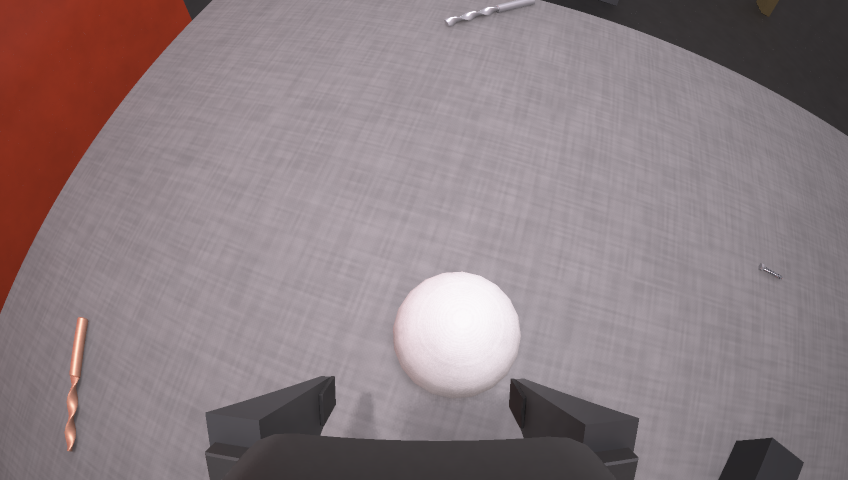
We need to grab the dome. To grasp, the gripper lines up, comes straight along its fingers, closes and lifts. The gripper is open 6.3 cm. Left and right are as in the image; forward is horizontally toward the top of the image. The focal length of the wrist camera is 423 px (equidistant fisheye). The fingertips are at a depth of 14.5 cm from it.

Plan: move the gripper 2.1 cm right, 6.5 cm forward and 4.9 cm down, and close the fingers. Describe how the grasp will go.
It slips out as the fingers close.

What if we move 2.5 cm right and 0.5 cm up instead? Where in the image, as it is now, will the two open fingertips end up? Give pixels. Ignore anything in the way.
(402, 391) and (577, 387)

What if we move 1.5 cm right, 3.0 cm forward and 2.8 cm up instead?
(369, 288) and (564, 289)
